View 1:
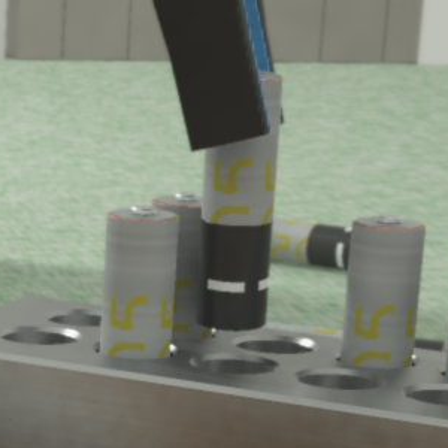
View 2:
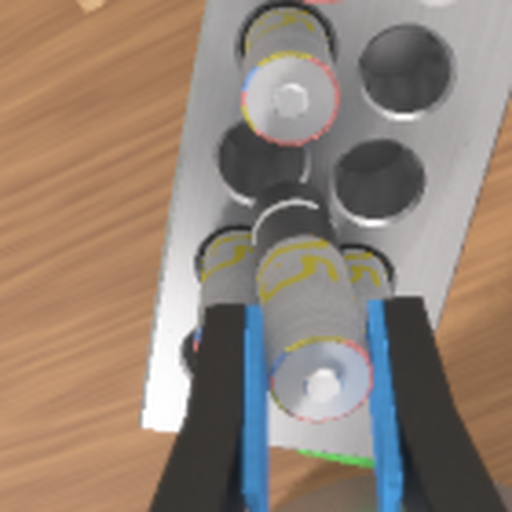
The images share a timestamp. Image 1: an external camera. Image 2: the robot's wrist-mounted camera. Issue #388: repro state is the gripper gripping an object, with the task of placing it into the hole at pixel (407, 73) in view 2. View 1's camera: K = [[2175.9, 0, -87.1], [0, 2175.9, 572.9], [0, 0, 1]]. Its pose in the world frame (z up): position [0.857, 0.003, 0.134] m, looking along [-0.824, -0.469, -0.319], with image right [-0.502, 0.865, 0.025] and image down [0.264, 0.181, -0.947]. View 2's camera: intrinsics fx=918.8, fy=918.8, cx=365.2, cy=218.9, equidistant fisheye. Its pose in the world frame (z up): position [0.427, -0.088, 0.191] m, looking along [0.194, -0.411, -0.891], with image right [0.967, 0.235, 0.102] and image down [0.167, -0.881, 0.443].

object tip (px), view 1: [230, 323]
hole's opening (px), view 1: [339, 378]
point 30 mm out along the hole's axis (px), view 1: [353, 223]
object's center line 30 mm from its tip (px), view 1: [239, 176]
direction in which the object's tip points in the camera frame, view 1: [-0.01, 0.93, 0.37]
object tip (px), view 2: [290, 216]
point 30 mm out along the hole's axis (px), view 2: [437, 134]
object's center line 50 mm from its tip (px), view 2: [322, 382]
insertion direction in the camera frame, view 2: [-0.10, -0.44, 0.89]
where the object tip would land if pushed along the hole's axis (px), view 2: [289, 205]
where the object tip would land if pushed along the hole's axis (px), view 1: [229, 345]
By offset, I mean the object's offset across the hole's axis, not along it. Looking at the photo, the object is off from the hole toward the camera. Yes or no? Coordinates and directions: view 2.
No
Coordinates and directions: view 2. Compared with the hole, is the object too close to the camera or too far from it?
Too far
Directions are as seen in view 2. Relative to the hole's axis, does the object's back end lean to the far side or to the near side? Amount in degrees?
far side, 1°
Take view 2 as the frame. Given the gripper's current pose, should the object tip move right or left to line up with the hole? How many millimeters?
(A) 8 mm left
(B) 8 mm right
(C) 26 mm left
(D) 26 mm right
D
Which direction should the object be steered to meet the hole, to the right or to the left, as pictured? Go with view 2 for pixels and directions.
It should be steered to the right.
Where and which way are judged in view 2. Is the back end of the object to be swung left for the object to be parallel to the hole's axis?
yes
